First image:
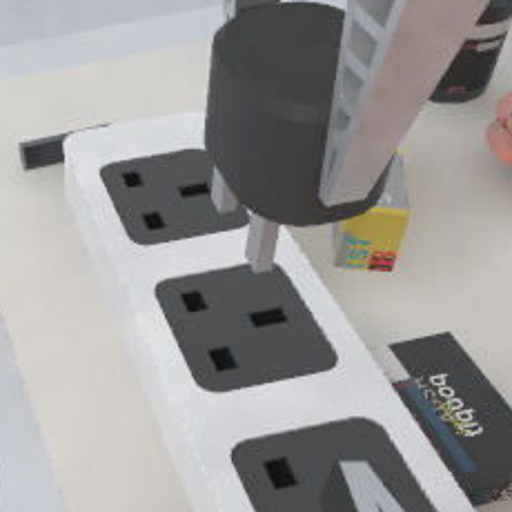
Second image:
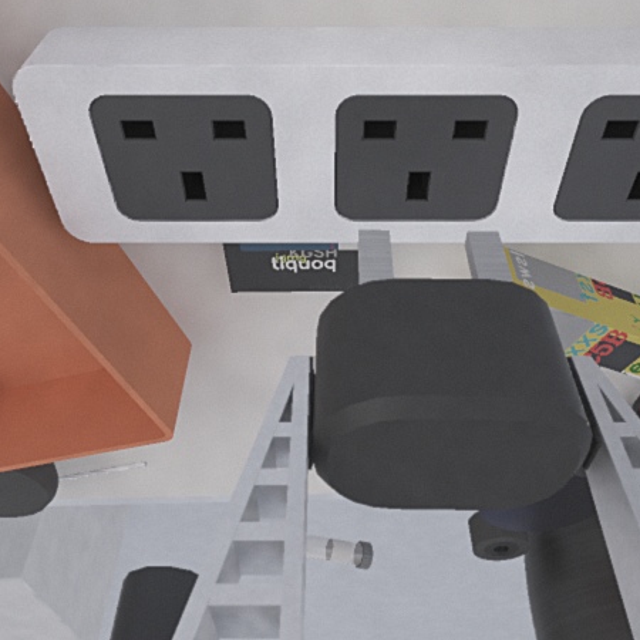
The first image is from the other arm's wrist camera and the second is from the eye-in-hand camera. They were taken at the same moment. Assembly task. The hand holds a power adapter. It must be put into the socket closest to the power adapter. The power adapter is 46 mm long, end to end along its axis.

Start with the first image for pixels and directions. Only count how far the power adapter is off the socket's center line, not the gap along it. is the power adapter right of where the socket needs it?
yes
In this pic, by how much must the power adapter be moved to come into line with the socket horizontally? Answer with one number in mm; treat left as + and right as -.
+4.5 mm
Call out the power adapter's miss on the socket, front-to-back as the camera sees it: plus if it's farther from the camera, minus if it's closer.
-1.0 mm
